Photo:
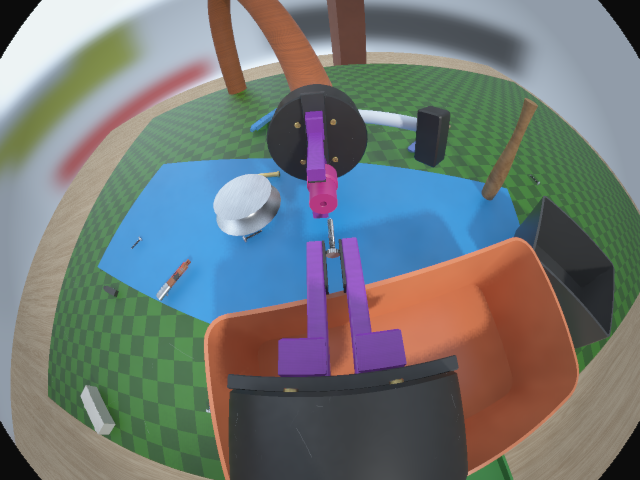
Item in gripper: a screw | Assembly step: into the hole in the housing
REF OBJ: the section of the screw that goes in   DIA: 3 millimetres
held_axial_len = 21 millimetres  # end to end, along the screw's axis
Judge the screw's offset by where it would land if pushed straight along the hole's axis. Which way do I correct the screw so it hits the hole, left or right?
left

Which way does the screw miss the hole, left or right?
right

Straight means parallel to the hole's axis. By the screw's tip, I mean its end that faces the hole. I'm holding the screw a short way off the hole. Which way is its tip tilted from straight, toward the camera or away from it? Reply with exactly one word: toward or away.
toward

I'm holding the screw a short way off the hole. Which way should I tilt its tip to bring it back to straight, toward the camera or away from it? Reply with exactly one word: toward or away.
away

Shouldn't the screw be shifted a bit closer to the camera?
Yes

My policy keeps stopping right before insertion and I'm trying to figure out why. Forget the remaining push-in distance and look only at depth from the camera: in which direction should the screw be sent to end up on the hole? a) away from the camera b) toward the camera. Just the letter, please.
b

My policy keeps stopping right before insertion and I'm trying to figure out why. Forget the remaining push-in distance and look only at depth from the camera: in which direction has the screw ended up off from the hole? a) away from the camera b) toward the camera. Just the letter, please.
a
